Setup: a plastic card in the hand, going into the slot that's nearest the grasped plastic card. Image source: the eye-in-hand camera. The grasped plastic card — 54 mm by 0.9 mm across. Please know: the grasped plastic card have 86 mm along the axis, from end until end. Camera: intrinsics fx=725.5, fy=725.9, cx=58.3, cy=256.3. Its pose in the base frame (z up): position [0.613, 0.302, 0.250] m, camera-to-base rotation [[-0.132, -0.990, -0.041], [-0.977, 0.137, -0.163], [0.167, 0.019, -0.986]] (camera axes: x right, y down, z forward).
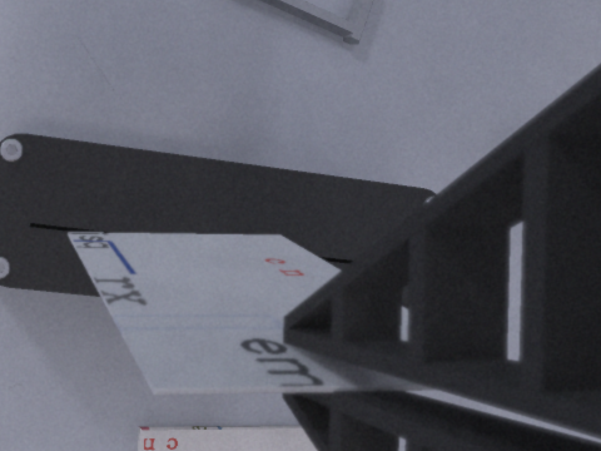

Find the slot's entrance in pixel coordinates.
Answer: [120, 235]

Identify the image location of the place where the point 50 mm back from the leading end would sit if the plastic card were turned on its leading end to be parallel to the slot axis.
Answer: [266, 232]

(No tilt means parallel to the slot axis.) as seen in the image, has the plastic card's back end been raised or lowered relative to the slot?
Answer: it's been lowered.

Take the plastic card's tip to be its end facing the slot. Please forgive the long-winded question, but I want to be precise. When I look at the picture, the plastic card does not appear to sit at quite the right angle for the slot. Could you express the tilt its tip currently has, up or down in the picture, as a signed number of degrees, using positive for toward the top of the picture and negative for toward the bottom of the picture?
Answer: +14.4°

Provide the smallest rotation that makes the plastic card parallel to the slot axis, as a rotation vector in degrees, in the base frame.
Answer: [4, 14, 0]

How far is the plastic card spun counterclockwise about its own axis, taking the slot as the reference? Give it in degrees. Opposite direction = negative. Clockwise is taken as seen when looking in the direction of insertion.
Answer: 6.0

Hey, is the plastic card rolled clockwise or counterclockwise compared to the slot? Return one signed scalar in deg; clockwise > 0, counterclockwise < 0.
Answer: -6.0

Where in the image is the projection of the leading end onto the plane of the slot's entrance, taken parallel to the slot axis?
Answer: [136, 236]

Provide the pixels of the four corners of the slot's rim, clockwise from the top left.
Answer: [33, 223], [204, 243], [204, 247], [33, 227]

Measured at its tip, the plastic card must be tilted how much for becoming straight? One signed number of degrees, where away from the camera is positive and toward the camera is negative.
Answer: -3.1°

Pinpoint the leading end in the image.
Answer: [176, 235]

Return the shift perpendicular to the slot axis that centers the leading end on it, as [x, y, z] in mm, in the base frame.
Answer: [1.0, 4.9, 0.0]

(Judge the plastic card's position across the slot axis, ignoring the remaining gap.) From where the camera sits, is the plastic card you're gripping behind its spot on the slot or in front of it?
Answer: Behind

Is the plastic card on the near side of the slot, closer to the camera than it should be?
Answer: No

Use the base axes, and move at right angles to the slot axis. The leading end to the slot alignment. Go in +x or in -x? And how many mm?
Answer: +x, 1.0 mm

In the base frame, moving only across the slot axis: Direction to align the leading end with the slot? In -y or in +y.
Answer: +y

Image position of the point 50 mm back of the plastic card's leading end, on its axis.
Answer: [251, 301]

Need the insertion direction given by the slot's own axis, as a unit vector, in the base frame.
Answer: [0.00, 0.00, -1.00]

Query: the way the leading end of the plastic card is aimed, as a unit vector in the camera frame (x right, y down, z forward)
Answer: [-0.12, -0.27, 0.96]

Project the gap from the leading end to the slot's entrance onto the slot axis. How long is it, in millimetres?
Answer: Hard to tell when looking along the axis: roughly 29 to 52 mm. A look from the side would help.
